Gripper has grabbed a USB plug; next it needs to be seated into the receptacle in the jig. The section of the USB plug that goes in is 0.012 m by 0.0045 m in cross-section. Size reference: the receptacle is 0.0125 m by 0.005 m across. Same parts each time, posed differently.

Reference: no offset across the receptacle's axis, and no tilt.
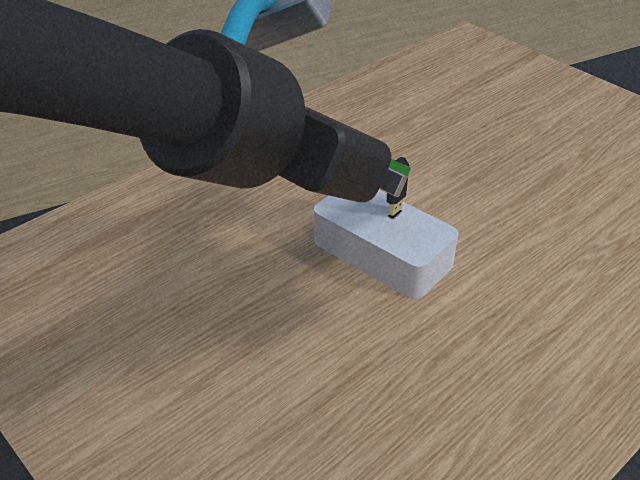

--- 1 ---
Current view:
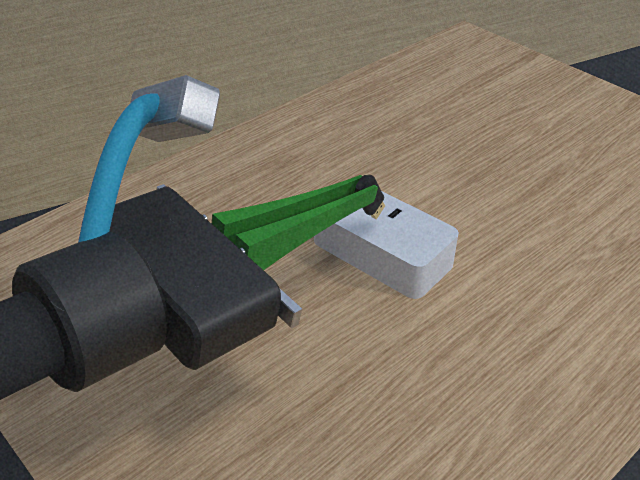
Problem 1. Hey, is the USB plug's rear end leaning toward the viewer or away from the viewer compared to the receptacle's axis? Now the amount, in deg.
toward, 26°

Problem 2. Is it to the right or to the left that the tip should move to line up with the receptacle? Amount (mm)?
right, 12 mm

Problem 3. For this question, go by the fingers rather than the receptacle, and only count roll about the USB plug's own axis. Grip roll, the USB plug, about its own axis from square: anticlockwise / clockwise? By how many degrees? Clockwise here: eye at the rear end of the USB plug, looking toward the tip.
anticlockwise, 10°

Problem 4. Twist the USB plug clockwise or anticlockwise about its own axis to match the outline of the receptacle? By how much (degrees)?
clockwise, 1°
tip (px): (378, 211)
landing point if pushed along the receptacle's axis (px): (377, 231)
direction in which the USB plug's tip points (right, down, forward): [0.30, 0.39, 0.87]
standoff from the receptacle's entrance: 19 mm
